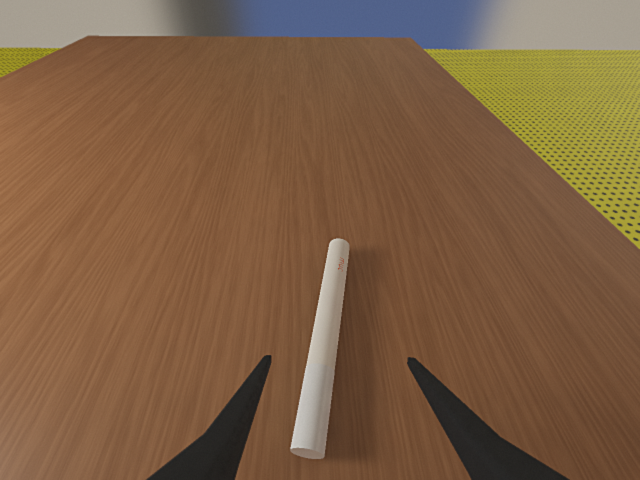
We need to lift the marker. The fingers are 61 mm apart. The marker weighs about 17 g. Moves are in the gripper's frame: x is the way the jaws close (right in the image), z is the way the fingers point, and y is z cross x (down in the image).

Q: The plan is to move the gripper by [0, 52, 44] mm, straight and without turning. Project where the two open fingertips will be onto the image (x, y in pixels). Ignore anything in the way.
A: [281, 413] and [384, 415]

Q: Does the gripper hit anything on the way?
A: Yes.

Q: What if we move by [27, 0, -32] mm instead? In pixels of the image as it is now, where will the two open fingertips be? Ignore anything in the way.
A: [336, 400] and [510, 403]

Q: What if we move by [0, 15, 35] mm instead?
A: [280, 359] and [389, 360]

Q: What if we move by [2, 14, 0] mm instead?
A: [274, 389] and [409, 391]

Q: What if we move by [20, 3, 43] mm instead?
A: [317, 332] and [421, 333]

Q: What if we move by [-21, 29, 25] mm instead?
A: [237, 392] and [352, 394]

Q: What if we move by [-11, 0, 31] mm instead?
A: [260, 334] and [372, 336]

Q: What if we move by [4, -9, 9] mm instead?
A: [282, 332] and [410, 334]
